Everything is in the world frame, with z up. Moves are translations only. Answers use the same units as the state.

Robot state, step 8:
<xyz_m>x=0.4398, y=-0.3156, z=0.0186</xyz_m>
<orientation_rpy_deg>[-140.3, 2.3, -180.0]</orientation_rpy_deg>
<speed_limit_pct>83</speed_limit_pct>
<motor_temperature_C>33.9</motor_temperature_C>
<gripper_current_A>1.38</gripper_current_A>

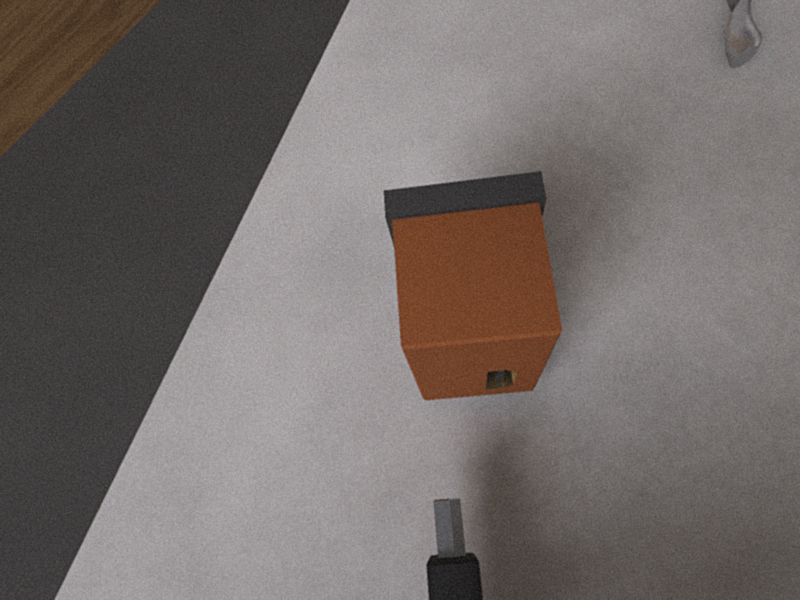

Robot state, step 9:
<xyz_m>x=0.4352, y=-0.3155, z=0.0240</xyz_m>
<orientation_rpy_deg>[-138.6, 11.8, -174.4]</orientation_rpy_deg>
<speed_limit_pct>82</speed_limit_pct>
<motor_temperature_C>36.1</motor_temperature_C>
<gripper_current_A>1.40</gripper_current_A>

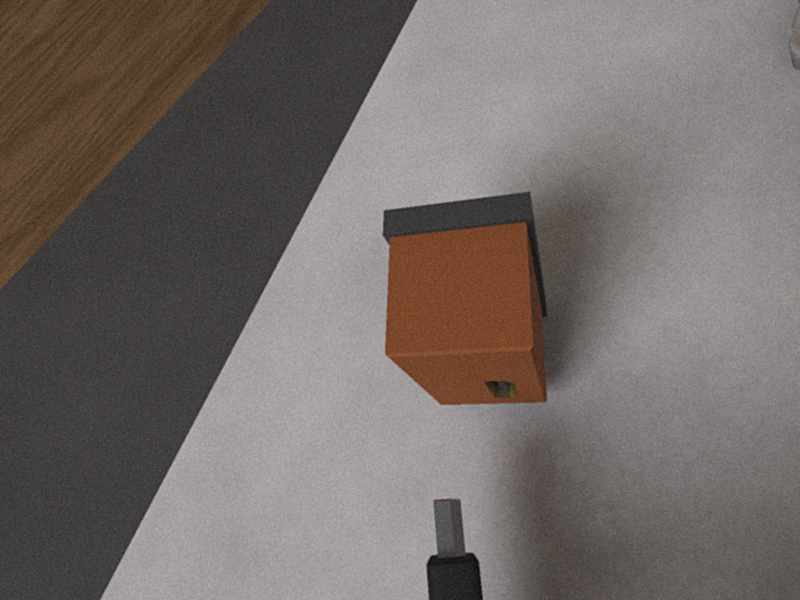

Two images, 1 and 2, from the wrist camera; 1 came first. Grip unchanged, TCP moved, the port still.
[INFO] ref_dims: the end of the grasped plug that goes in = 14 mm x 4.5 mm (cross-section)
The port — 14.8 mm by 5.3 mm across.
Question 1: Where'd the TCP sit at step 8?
x=0.4398, y=-0.3156, z=0.0186
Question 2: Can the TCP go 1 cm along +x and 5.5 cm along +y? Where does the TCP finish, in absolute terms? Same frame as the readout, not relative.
x=0.4452, y=-0.2605, z=0.0240
